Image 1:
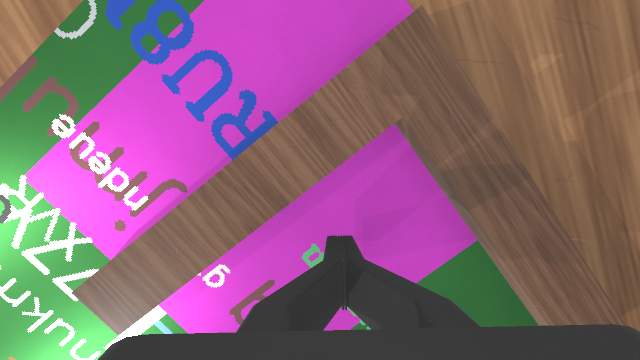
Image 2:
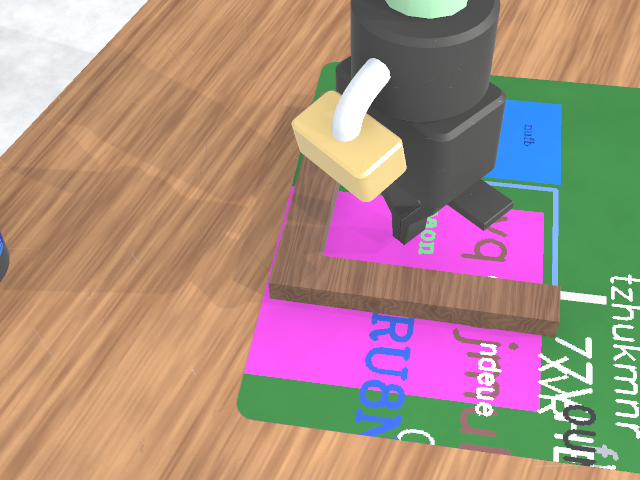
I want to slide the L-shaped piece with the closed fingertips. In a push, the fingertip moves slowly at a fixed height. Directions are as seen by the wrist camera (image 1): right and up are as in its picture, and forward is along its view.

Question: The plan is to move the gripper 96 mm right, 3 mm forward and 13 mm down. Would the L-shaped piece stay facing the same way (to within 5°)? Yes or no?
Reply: No

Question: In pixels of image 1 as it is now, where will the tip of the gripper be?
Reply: (567, 286)

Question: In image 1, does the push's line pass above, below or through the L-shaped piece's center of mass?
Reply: Below it
